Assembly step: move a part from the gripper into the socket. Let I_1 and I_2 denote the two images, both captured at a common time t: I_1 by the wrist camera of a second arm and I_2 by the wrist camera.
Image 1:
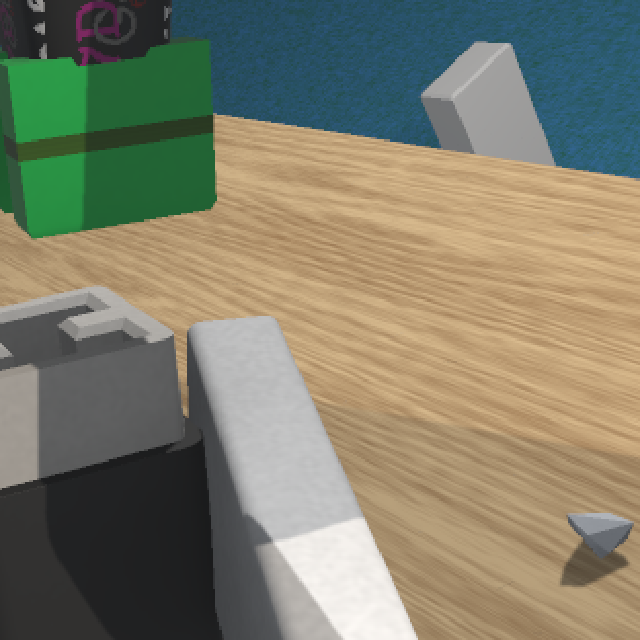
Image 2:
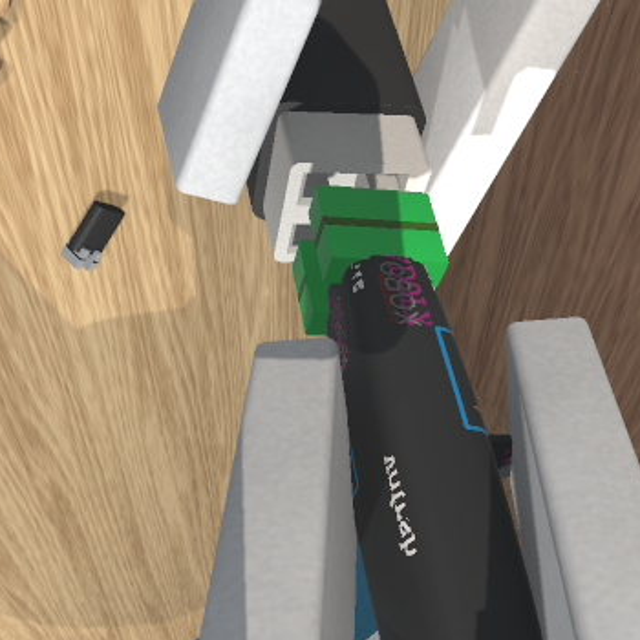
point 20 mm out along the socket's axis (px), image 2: (384, 338)
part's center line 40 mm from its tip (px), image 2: (433, 535)
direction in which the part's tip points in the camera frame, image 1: [0.09, 0.89, 0.44]
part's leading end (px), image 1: (97, 206)
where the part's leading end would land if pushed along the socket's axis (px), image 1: (116, 354)
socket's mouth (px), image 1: (34, 331)
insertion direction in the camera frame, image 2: [-0.25, -0.85, 0.46]
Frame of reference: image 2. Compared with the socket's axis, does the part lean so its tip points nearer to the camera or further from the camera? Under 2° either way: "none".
none
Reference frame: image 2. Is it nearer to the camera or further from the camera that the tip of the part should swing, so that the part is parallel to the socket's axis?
nearer
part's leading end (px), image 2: (357, 227)
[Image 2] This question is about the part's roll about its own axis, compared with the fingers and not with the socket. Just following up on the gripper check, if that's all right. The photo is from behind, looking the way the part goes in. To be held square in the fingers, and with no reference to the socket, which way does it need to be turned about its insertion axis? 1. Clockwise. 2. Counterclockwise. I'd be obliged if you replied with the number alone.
2
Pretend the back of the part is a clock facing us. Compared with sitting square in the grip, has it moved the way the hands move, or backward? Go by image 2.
It has moved the way the hands move, 20.6°.
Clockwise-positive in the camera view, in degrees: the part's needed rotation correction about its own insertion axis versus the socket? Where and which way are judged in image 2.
-3.4°
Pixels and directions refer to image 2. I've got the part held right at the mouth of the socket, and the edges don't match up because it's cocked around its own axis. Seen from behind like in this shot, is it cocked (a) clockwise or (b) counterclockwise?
a
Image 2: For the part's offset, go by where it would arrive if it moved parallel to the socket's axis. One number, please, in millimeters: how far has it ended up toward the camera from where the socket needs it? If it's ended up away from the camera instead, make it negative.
+11 mm
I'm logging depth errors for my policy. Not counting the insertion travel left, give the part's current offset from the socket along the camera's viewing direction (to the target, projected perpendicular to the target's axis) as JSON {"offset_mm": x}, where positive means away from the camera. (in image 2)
{"offset_mm": -11}
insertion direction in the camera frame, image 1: [0.13, 0.89, 0.44]
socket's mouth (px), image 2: (350, 215)
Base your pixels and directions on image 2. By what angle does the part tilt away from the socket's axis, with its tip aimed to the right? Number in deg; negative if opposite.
+1.2
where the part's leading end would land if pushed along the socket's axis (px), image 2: (338, 157)
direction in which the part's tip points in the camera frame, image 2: [-0.23, -0.85, 0.48]
